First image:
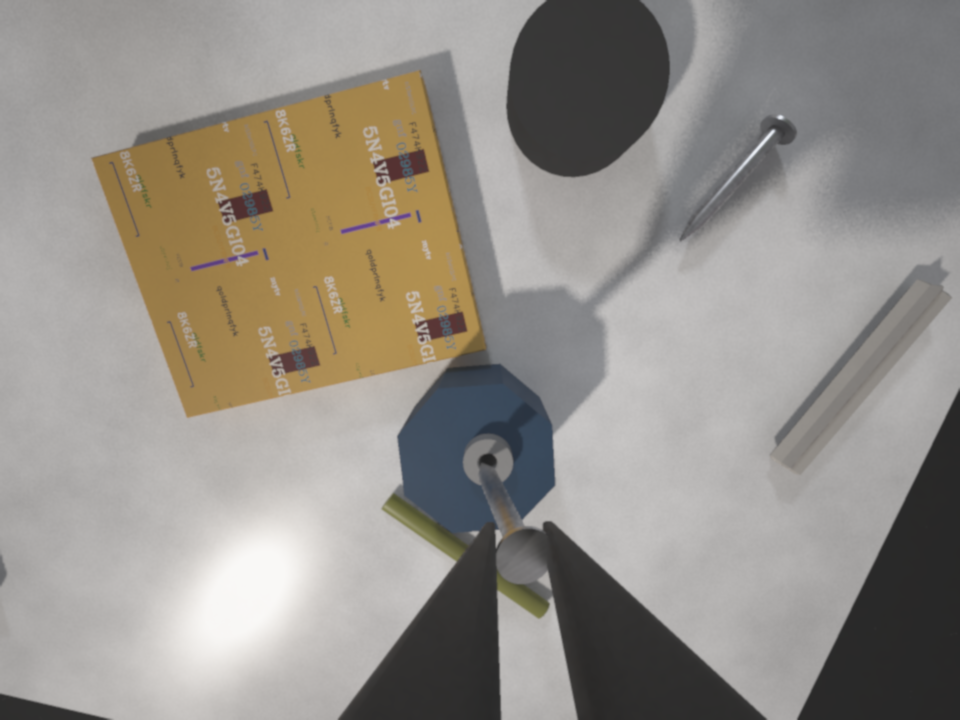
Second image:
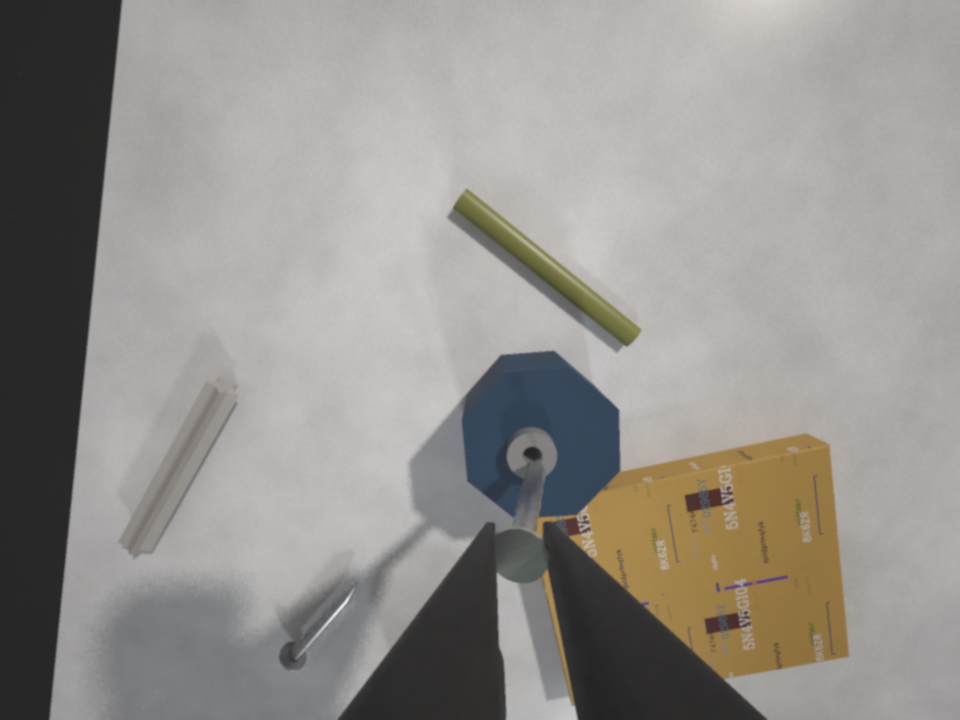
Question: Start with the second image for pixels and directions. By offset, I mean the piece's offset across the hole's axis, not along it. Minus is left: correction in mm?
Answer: -2 mm

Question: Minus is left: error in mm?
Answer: 2 mm

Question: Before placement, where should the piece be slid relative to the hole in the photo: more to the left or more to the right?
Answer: It should be slid more to the left.

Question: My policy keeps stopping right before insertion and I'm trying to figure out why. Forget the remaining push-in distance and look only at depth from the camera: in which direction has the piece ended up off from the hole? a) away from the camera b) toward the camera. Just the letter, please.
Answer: a

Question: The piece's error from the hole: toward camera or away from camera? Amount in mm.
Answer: Away from camera, 1 mm.

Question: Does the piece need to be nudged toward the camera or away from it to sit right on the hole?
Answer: Toward it

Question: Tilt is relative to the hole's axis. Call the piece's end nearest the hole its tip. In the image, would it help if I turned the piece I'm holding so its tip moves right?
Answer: No
